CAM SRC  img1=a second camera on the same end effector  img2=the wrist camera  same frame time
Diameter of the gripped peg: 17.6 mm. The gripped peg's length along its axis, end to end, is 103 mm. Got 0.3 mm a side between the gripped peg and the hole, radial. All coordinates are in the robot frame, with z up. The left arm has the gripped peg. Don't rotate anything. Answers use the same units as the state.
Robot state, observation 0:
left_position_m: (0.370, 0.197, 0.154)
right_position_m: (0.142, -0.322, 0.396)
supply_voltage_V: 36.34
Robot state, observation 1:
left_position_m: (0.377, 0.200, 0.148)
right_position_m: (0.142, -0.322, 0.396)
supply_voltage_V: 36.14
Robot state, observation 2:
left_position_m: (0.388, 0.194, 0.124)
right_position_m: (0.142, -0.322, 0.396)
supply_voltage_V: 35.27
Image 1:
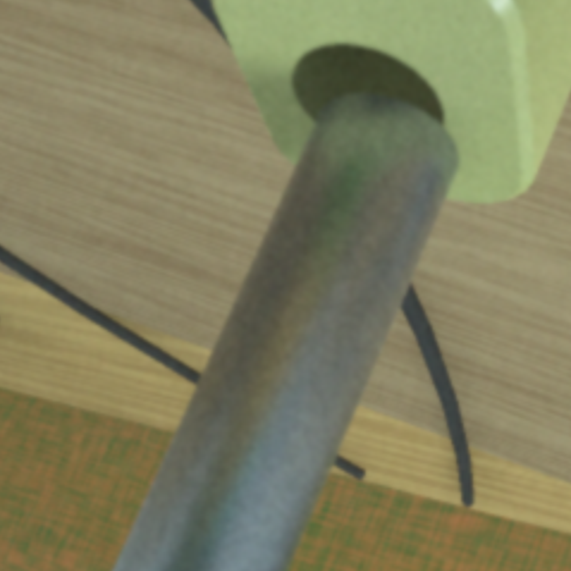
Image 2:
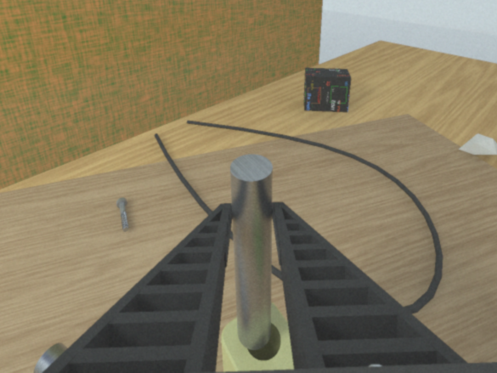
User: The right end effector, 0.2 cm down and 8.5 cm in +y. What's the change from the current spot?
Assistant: (0.000, 0.085, -0.002)
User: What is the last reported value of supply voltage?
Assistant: 35.27 V
